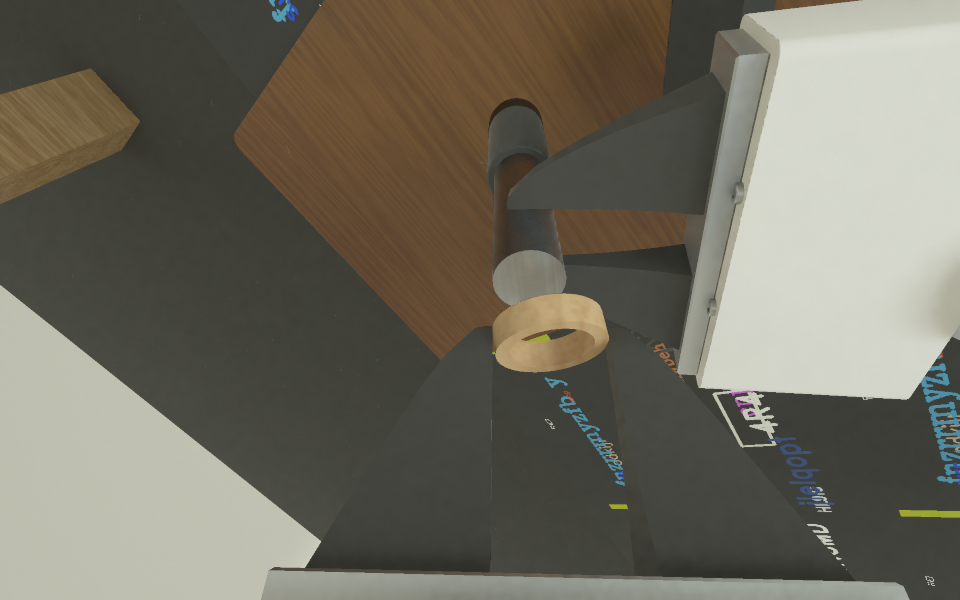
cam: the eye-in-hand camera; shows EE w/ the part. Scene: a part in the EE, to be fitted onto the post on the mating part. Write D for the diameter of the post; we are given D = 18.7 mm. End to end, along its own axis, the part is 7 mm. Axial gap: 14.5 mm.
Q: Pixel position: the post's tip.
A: [529, 281]
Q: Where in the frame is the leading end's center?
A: [546, 322]
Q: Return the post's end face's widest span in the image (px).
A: 73 px
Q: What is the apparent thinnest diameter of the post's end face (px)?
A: 58 px
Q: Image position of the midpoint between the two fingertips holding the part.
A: [548, 330]
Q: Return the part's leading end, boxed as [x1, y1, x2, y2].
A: [492, 292, 601, 346]
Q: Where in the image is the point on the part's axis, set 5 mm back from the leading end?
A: [550, 341]
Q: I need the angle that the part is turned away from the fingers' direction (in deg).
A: 9 degrees
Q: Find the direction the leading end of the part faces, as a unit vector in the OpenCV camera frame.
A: [-0.09, -0.85, 0.52]
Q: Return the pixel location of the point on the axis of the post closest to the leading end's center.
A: [532, 318]
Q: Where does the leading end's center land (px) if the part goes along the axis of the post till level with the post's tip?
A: [541, 284]
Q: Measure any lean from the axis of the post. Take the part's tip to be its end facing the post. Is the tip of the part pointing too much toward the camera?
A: Yes
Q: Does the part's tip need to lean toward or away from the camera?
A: It needs to lean away from the camera.
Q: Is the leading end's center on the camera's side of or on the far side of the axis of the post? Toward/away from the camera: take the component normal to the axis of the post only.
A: Far side
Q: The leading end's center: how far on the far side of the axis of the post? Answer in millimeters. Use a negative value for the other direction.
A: 1.6
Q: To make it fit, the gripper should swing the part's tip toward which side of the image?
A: Right
